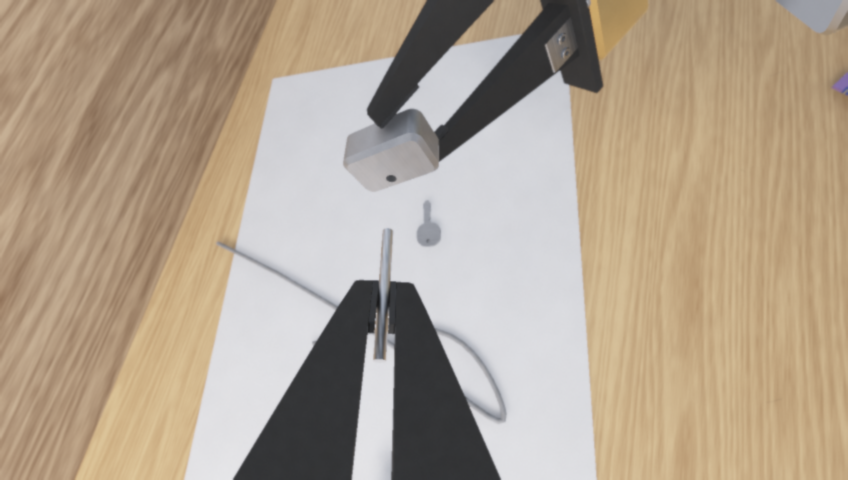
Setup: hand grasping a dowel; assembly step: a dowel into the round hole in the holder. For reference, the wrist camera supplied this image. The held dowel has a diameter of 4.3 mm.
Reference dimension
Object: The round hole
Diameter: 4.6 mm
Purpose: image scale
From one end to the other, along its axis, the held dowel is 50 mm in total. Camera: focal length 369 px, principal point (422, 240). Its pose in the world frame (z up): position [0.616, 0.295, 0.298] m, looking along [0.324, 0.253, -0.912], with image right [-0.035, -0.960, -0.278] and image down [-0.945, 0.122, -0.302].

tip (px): (387, 231)
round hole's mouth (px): (391, 178)
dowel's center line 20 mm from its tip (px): (384, 277)
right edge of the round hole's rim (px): (396, 179)
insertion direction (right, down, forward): [0.00, -0.85, 0.53]
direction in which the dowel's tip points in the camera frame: [0.00, -0.85, 0.53]

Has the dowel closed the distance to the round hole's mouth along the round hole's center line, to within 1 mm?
no
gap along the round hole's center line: 27 mm
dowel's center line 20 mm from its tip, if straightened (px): (384, 277)
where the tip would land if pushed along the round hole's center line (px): (391, 178)

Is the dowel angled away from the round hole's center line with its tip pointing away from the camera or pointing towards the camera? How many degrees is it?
0.0 degrees

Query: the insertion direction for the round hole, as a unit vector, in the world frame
[0.97, 0.03, -0.23]

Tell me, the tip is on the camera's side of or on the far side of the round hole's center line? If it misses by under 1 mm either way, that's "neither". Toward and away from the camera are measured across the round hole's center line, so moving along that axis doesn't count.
neither
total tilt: 0.0 degrees
